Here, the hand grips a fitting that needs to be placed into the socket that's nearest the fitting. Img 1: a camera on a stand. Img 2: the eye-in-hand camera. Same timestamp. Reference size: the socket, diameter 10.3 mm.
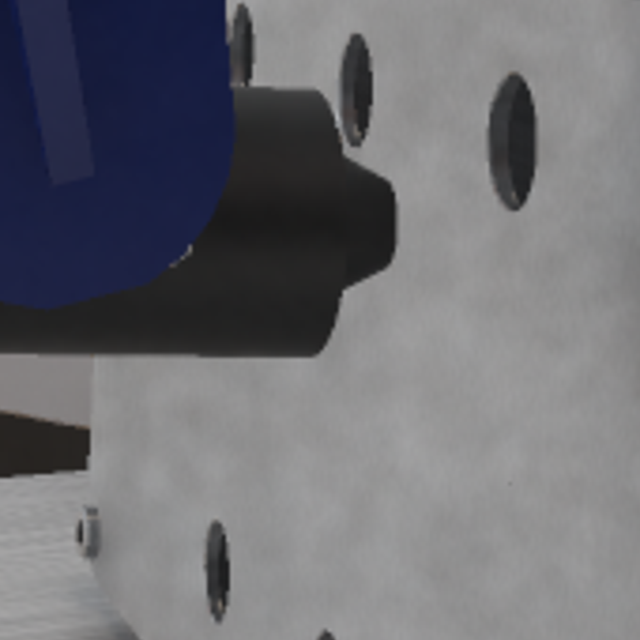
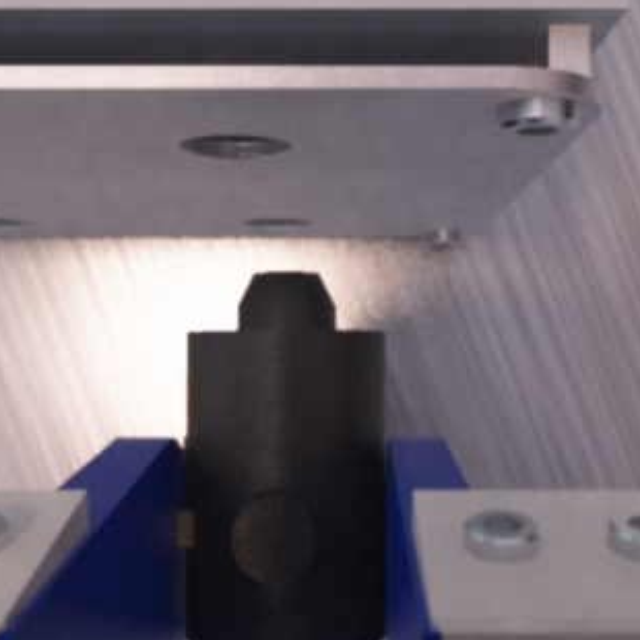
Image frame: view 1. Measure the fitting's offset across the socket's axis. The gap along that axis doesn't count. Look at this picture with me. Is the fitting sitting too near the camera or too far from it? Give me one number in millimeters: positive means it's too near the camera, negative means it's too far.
+3 mm
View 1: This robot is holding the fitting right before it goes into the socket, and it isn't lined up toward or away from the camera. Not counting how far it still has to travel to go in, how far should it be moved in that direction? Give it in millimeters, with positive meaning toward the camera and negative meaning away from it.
-3 mm
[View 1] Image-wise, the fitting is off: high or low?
Low
